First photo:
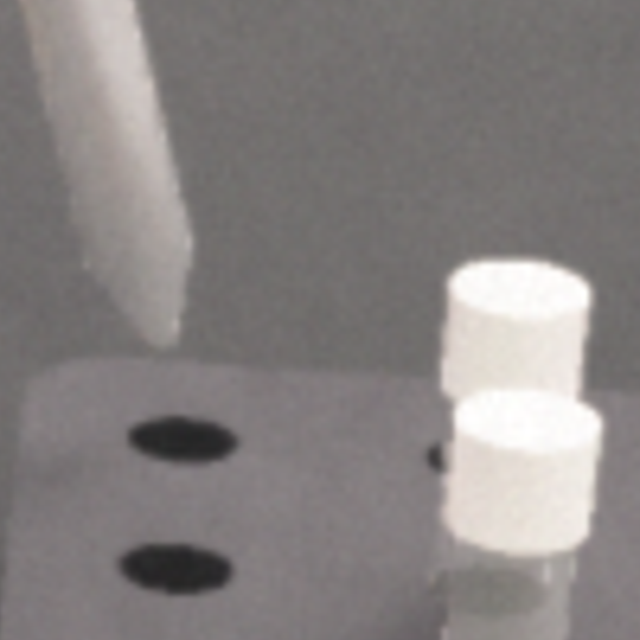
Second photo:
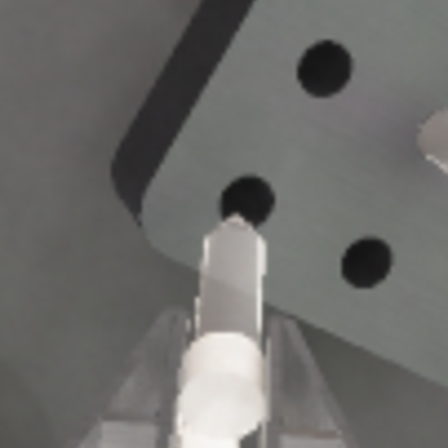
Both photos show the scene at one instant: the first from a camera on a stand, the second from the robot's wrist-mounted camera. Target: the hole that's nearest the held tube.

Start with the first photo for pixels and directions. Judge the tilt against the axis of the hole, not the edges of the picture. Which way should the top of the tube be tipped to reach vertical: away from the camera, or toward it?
toward
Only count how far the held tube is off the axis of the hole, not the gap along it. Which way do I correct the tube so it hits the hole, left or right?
right
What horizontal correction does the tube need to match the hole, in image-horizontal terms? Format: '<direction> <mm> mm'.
right 2.4 mm
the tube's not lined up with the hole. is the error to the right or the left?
to the left
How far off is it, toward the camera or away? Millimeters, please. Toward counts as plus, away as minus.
-3.5 mm
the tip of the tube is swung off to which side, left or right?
right
